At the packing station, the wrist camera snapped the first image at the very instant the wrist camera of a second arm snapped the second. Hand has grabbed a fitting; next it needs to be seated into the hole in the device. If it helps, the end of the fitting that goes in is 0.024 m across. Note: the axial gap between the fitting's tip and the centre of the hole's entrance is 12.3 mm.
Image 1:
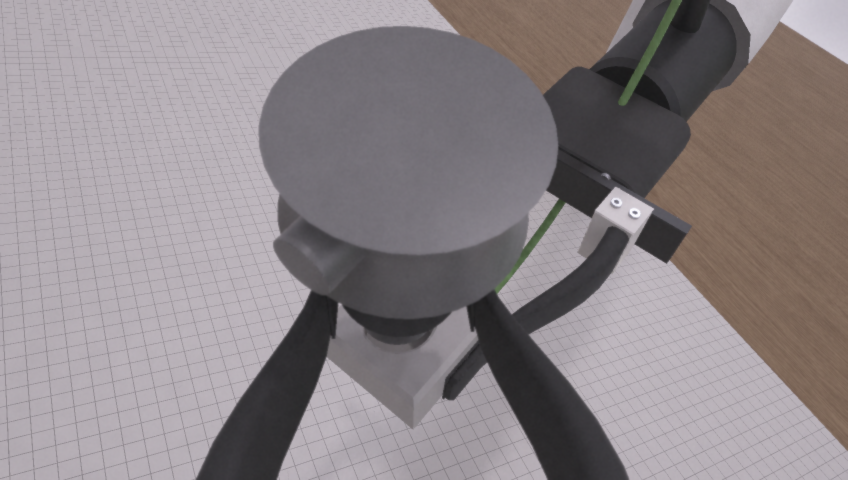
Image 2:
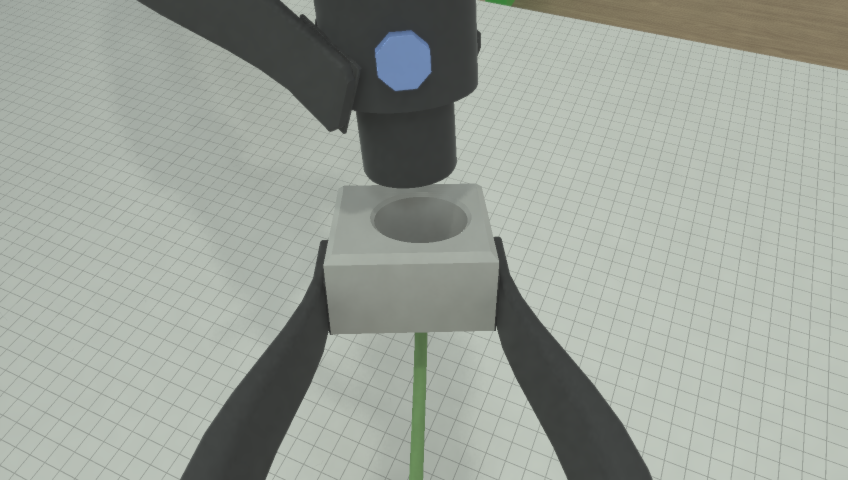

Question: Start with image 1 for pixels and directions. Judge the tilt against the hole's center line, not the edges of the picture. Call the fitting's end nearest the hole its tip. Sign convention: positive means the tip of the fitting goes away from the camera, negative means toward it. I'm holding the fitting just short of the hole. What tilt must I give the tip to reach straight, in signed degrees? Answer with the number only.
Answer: -2.9

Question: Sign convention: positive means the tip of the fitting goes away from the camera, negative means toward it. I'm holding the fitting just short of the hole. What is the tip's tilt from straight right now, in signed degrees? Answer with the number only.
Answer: 2.9

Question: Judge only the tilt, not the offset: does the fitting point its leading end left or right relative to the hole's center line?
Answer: Left

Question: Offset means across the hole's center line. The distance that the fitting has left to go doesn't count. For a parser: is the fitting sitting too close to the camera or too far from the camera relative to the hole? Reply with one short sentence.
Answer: It is too close to the camera.

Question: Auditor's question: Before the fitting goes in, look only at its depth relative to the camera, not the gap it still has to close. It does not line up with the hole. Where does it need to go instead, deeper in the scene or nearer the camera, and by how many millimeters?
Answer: Deeper in the scene, 4.1 mm

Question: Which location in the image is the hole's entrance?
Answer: [398, 316]

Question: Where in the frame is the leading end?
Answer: [396, 310]

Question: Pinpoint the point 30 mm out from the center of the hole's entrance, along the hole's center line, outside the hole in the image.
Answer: [397, 269]

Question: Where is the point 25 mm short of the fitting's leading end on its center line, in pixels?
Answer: [399, 271]

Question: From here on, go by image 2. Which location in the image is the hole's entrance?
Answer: [420, 215]

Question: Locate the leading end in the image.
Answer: [410, 167]

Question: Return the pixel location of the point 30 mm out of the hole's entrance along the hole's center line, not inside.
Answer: [419, 106]

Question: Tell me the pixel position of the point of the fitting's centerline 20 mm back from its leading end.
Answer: [403, 92]

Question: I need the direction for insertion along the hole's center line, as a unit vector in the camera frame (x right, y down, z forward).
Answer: [0.00, 0.84, 0.54]

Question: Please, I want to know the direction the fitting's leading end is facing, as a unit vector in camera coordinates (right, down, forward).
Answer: [0.07, 0.85, 0.53]

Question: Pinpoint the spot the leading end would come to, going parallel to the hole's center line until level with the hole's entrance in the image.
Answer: [411, 209]

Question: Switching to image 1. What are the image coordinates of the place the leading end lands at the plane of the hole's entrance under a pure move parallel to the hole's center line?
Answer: [397, 327]

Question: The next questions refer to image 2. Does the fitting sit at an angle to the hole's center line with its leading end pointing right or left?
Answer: Right

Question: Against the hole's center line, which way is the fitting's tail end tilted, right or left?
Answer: Left
